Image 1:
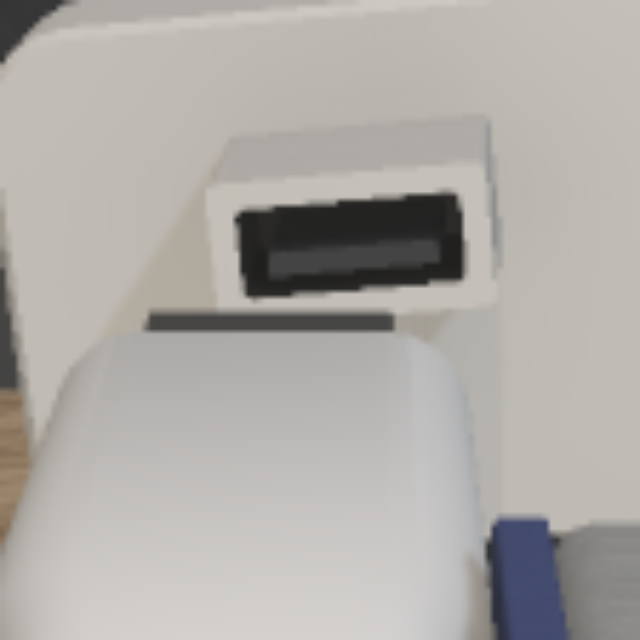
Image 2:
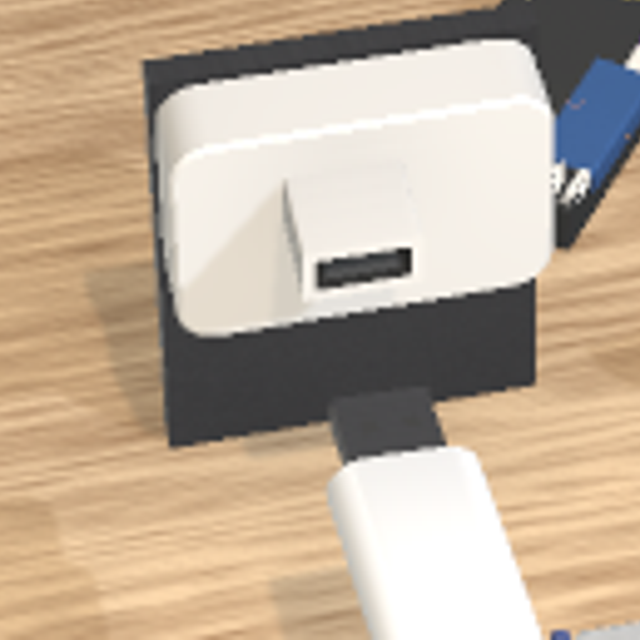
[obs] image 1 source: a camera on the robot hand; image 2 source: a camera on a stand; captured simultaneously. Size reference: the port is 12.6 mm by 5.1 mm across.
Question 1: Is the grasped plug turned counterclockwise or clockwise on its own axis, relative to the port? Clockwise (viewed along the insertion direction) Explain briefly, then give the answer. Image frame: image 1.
Across its tip, its midline runs from (149, 353) to (393, 353)
Matched to the port, that would run from (150, 365) to (392, 342)
So it's rolled about 6° clockwise
=> Clockwise

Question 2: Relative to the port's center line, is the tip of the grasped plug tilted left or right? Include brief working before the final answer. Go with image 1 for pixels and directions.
Tip at (271, 353)
30 mm back along its center line: (249, 532)
If it were straight, that would be at (212, 543)
The difference has a component of 37.3 px right
At about 24.57 px/mm, that's 37.3 / 24.57 = 1.5 mm
Its rear end leans asin(1.5 / 30) = 3° that way, so its tip points left
=> Left
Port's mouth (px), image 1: (351, 245)
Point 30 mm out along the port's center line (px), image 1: (315, 389)
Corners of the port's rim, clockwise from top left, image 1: (233, 210), (459, 190), (468, 281), (244, 299)
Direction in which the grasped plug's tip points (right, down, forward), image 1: [0.00, -0.31, 0.95]
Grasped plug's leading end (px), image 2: (377, 404)
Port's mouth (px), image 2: (363, 268)
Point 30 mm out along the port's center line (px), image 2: (410, 443)
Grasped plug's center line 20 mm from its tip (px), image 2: (418, 525)
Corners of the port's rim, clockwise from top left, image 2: (313, 262), (412, 246), (412, 275), (314, 291)
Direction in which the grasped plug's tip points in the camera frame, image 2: [-0.31, -0.53, 0.79]
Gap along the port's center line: 23.0 mm
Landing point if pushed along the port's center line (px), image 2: (342, 271)
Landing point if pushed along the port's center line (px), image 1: (303, 248)

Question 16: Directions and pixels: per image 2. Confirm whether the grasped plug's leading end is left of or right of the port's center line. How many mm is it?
Left, 2.6 mm
